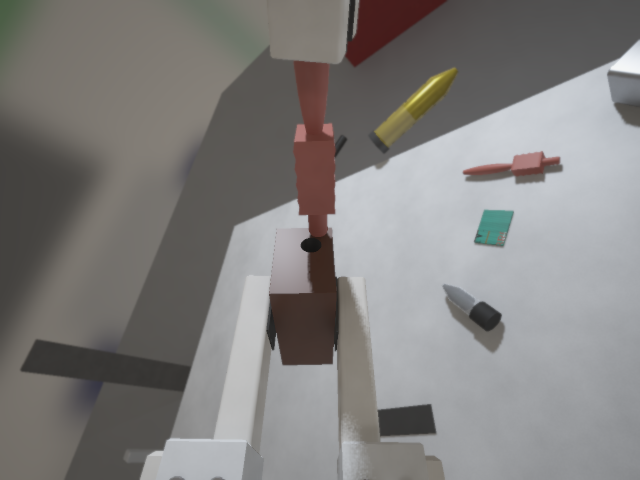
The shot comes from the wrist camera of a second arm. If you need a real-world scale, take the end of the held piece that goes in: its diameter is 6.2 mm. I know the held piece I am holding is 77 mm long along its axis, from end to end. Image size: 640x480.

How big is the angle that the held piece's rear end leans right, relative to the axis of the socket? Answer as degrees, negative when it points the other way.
-1
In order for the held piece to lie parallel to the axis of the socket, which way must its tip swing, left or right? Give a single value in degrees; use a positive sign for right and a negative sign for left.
-1
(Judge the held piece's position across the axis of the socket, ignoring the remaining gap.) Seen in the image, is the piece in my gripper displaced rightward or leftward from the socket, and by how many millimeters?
Rightward, 2.4 mm
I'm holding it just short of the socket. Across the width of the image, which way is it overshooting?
To the right.
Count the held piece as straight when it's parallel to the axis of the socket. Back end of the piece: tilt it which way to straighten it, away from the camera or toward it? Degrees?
Toward the camera, 8°
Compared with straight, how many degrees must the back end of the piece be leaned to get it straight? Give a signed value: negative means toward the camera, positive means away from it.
-8°
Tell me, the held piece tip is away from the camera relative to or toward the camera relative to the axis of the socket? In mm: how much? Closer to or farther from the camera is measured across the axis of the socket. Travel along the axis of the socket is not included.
5.3 mm away
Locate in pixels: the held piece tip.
(318, 232)
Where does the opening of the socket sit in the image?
(311, 245)
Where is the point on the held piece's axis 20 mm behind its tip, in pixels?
(316, 175)
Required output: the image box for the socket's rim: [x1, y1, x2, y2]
[300, 237, 321, 252]
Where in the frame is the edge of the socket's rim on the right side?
(321, 244)
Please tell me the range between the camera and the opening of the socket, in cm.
10.1 cm
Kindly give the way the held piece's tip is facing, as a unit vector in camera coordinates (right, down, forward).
[0.03, 0.81, 0.59]
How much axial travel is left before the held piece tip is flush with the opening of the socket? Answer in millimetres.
0.5 mm
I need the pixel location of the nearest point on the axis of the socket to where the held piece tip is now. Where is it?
(311, 243)
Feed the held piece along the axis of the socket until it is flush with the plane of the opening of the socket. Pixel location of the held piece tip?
(318, 233)
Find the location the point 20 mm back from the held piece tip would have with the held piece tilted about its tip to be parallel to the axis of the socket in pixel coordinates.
(317, 180)
